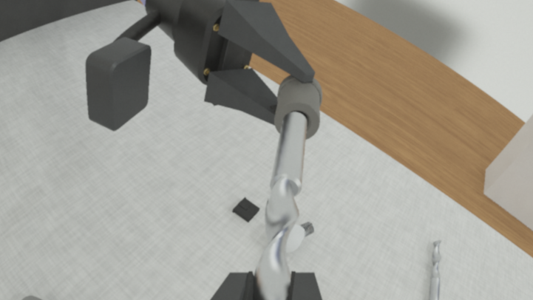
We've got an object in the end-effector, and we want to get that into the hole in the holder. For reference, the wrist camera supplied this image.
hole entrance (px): [296, 122]
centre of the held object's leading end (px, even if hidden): [294, 121]
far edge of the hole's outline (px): [295, 132]
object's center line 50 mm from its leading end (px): [285, 188]
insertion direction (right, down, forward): [0.00, -0.61, 0.79]
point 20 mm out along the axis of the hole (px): [294, 143]
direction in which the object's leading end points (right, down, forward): [0.01, -0.61, 0.79]
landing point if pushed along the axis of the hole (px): [296, 110]
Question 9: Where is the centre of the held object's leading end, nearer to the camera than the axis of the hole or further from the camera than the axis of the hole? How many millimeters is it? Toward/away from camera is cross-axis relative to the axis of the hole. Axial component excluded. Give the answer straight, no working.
nearer, 6.9 mm
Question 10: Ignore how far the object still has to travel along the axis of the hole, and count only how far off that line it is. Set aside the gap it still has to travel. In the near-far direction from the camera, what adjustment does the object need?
Move it farther from the camera.
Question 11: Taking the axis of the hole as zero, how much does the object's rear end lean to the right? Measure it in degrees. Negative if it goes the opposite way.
-0.8
